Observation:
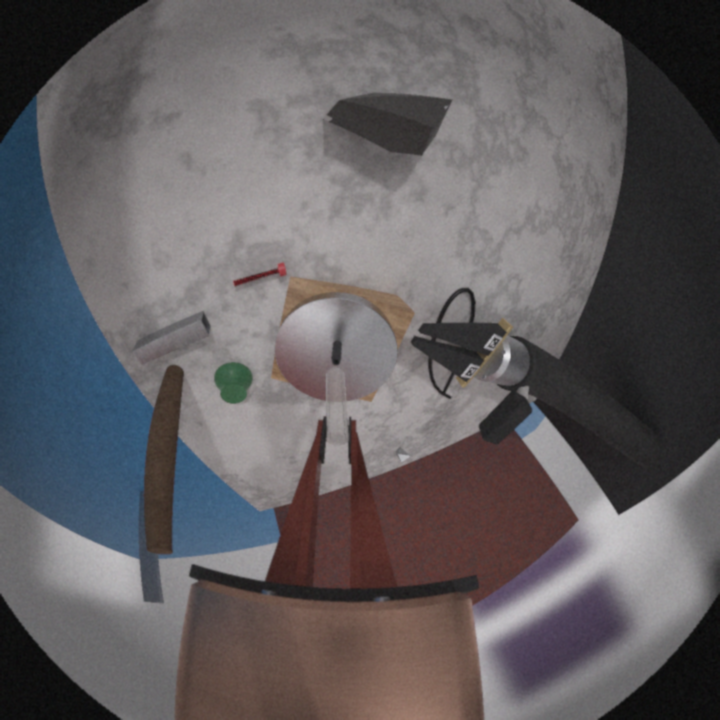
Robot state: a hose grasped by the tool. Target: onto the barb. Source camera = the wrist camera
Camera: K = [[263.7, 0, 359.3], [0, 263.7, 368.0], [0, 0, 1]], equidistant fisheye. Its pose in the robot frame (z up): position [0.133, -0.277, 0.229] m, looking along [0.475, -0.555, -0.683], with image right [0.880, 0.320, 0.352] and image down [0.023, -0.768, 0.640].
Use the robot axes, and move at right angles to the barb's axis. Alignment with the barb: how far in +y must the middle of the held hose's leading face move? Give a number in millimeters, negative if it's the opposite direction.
1.5
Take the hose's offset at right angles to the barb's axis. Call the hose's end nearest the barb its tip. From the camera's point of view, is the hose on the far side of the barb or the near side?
The far side
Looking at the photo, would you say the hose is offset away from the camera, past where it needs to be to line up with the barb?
Yes
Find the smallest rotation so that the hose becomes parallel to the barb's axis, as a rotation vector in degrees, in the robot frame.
[-1, -4, 0]
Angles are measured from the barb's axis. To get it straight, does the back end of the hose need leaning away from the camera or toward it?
Toward the camera
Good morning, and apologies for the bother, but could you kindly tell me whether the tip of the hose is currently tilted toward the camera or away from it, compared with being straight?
Toward
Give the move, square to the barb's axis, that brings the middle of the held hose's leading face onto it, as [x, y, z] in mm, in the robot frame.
[-0.4, 1.5, -0.1]
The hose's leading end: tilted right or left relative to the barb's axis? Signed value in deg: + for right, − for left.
-4
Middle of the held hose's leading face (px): (335, 374)
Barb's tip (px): (336, 362)
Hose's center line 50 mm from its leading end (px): (337, 436)
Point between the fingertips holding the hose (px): (337, 422)
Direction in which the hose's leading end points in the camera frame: [-0.09, -0.62, 0.78]
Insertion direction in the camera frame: [-0.03, -0.59, 0.80]
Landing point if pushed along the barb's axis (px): (336, 364)
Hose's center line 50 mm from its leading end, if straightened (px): (331, 434)
